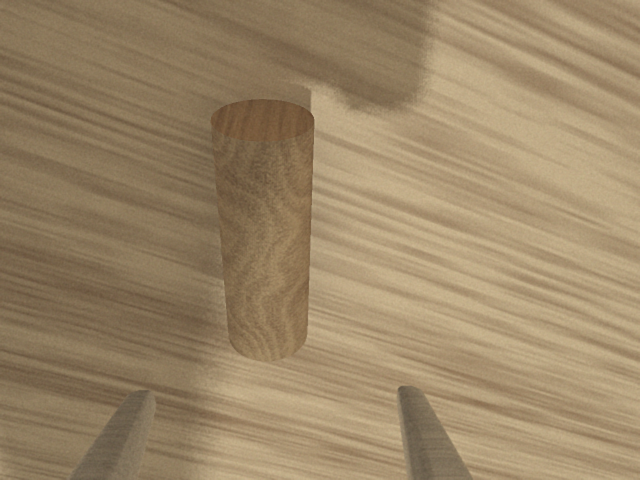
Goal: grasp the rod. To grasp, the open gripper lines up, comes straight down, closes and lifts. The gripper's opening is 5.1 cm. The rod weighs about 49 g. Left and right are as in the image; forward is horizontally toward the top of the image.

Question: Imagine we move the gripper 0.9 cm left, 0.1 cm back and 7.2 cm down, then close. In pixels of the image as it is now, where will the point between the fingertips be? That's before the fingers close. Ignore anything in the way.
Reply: (261, 214)

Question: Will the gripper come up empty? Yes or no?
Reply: Yes

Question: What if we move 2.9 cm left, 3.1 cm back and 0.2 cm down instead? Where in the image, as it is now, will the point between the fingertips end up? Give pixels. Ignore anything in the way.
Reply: (163, 475)

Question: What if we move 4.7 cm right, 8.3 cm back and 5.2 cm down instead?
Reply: (419, 427)

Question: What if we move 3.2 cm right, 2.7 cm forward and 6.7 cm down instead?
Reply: (398, 139)

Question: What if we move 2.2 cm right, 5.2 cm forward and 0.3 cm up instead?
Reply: (406, 192)

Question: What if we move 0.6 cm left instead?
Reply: (248, 396)
